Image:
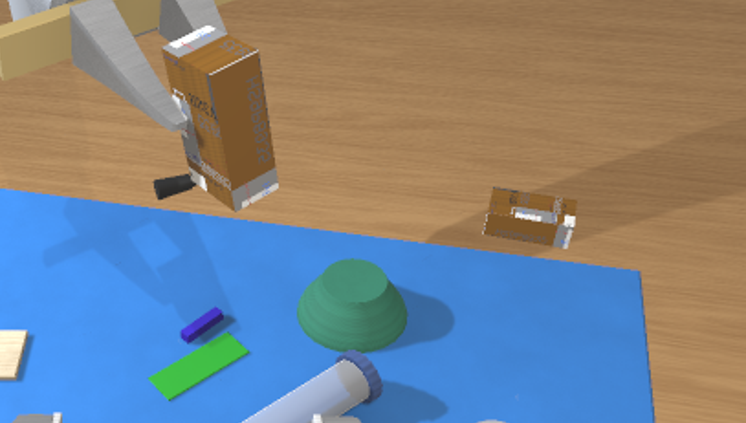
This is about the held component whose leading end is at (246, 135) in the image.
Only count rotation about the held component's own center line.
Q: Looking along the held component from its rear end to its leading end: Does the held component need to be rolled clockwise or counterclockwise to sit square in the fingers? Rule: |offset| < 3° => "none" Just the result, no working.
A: counterclockwise
